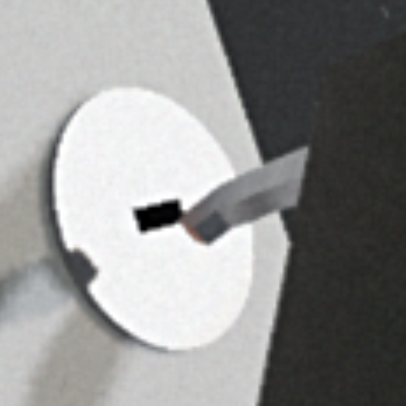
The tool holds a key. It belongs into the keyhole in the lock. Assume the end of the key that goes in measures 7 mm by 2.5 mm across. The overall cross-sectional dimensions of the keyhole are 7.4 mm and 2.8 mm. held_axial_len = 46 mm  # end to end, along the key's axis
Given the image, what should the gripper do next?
Turn the key 32° clockwise, as seen from its tail end. Shift the key 2 mm toward the top of the picture and 4 mm further from the camera. Then slide it straight in.
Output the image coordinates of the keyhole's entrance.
(159, 215)
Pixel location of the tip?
(190, 226)
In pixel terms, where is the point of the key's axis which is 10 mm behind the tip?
(269, 194)
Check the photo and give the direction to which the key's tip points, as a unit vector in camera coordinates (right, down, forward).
[-0.73, 0.34, 0.59]
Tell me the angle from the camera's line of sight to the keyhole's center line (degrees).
48°
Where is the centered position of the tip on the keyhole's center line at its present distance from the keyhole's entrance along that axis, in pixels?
(210, 194)
